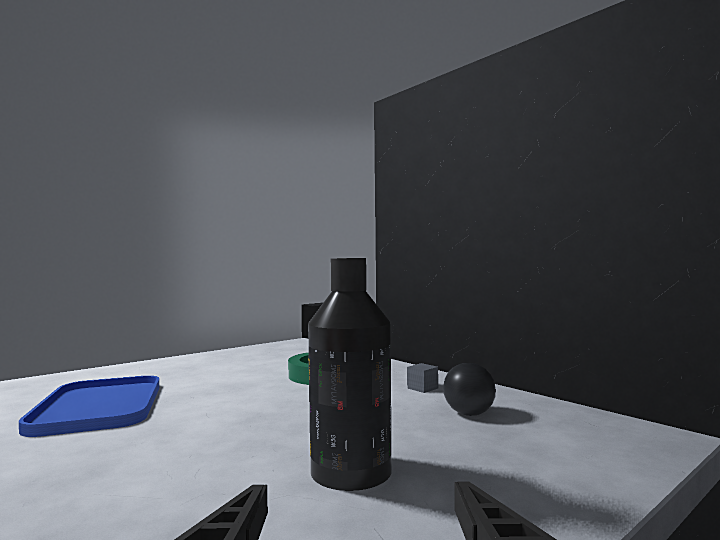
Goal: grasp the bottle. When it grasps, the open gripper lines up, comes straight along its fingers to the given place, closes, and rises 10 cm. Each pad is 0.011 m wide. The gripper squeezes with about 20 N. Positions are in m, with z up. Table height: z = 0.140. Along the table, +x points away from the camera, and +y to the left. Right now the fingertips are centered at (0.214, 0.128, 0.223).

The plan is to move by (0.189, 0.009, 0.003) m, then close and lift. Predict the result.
It's held firmly, and lifts cleanly.
